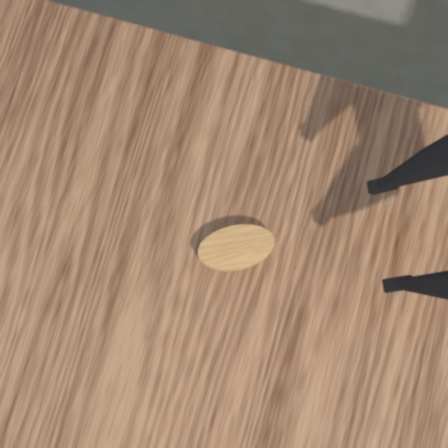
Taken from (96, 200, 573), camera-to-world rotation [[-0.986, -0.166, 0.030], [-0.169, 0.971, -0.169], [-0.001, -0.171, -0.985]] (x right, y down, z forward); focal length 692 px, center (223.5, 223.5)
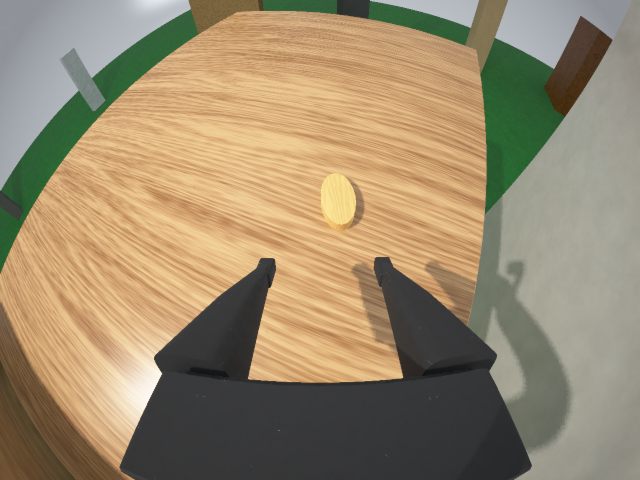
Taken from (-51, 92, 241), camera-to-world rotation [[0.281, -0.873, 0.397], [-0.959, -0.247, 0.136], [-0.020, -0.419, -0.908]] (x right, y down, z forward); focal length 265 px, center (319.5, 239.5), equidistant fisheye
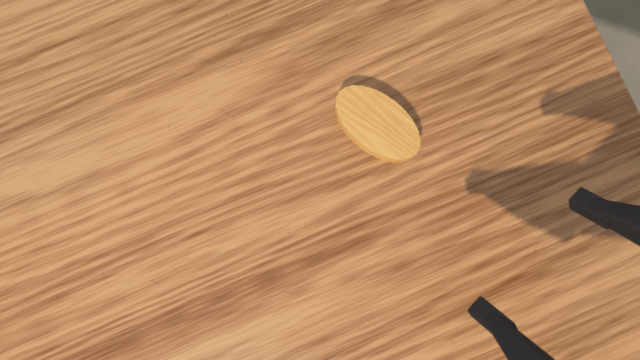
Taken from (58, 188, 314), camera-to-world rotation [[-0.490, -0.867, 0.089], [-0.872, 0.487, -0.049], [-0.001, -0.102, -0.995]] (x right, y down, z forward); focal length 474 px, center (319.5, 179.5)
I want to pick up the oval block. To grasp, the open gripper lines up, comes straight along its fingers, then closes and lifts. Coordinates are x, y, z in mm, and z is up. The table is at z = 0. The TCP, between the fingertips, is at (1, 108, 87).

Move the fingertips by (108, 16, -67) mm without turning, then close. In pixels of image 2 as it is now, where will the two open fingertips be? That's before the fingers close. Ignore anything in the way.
(309, 186) and (368, 186)

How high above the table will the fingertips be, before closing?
20 mm

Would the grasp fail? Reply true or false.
true

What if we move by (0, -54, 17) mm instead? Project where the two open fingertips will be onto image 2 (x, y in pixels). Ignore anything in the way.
(364, 279) and (464, 275)

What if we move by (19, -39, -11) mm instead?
(342, 259) and (428, 257)

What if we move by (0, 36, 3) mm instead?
(224, 247) and (317, 247)

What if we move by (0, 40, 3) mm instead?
(219, 245) and (311, 245)
